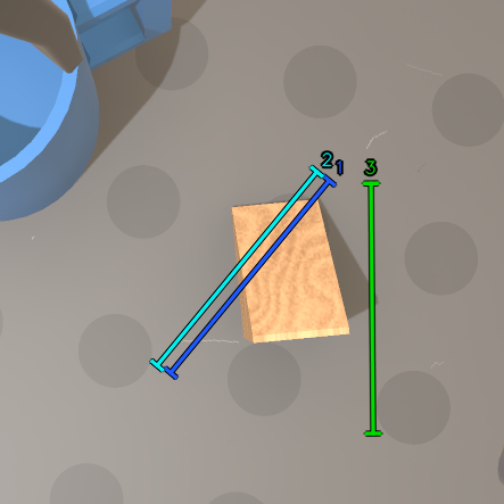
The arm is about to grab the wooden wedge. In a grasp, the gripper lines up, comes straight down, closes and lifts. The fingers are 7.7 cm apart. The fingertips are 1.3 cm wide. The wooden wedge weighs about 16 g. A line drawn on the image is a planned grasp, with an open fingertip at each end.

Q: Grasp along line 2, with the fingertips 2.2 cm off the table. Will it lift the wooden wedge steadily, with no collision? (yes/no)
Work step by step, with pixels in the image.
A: Open fingertips: (157, 365) and (316, 171)
Way in: clear.
The fingers overlap it by 0.6 cm from their tips.
They meet a corner or a slope.
That's too steep for friction to hold.
Answer: no
